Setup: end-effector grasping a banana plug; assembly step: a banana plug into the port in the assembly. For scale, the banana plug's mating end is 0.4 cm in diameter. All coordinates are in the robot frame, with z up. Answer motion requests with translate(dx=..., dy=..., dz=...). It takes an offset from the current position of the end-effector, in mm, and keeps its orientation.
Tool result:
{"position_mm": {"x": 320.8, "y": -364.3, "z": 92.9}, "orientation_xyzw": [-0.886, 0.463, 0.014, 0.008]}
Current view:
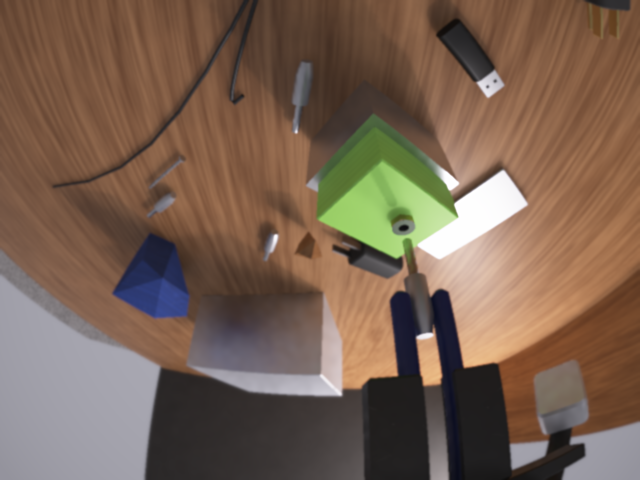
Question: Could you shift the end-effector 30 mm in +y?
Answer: translate(dx=0.0, dy=30.0, dz=0.0)
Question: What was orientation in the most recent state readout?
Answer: [-0.886, 0.463, 0.014, 0.008]
